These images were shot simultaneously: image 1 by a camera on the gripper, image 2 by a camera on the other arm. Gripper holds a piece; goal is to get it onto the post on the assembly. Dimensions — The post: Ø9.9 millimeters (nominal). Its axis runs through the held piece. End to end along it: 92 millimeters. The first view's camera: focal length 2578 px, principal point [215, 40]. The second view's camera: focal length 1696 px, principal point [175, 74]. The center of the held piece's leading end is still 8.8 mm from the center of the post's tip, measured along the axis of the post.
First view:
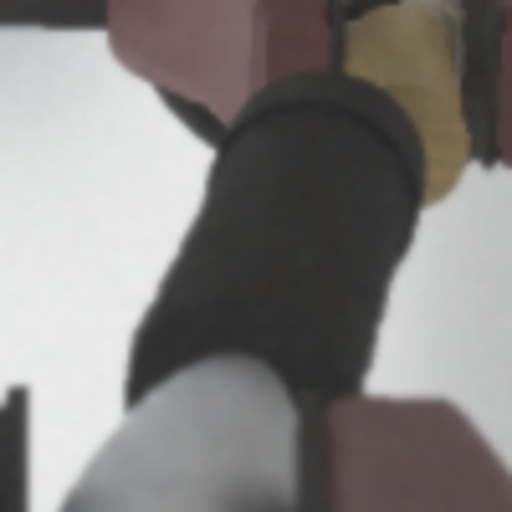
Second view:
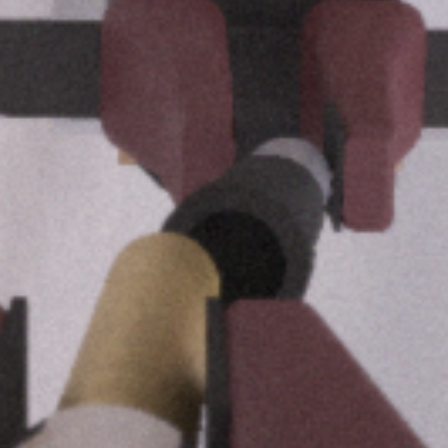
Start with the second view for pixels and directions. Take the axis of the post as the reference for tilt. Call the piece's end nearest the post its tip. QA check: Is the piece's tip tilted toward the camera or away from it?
The tip is tilted 5° toward the camera.
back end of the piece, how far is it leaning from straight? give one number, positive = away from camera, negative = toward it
+5°
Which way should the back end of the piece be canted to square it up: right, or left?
It should be canted left.
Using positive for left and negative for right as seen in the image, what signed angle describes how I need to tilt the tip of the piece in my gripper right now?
-5°
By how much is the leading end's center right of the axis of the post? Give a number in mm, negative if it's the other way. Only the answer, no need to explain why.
5.6
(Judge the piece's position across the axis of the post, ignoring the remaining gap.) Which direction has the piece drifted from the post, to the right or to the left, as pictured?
It has drifted to the right.
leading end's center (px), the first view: [323, 169]
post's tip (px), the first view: [402, 148]
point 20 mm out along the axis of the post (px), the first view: [405, 200]
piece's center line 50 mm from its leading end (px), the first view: [226, 426]
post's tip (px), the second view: [163, 287]
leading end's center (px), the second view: [230, 265]
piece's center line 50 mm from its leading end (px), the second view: [273, 201]
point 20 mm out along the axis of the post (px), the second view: [176, 233]
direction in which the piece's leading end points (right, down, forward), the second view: [-0.14, 0.04, -0.99]
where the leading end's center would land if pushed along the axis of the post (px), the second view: [227, 290]
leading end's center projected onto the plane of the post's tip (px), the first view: [326, 148]
